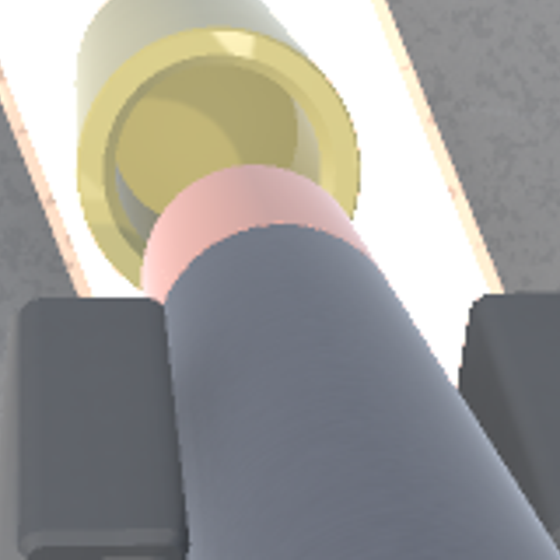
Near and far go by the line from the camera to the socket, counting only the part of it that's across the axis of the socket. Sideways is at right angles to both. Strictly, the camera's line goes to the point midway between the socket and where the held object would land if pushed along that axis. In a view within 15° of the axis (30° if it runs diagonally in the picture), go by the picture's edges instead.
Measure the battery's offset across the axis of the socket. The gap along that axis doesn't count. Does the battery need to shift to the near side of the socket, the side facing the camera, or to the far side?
near

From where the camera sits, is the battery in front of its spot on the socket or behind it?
behind
